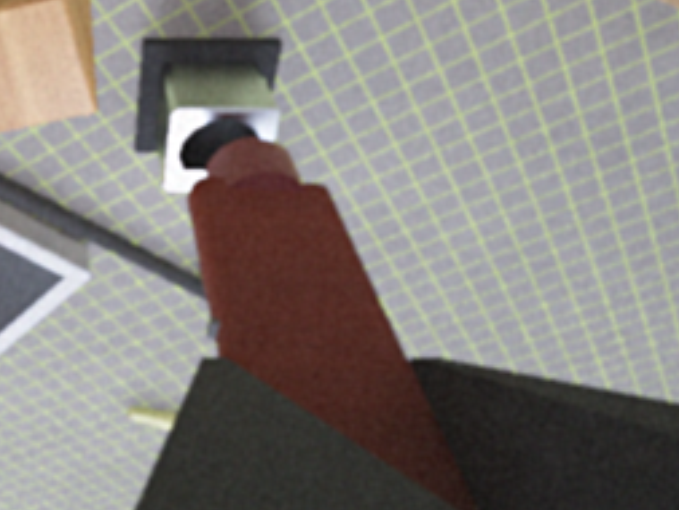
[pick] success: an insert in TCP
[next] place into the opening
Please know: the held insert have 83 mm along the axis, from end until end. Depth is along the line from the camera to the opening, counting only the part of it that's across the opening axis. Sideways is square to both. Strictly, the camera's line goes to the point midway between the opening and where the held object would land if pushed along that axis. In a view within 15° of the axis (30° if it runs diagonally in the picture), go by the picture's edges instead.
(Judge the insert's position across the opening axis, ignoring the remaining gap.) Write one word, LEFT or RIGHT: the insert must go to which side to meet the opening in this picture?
LEFT
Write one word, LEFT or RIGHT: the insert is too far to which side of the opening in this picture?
RIGHT
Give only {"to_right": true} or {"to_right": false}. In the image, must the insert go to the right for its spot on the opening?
{"to_right": false}
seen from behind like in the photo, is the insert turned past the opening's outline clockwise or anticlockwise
clockwise
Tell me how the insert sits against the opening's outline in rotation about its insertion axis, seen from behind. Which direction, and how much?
Clockwise, 5 degrees
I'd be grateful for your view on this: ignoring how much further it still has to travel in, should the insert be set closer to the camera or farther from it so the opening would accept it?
farther
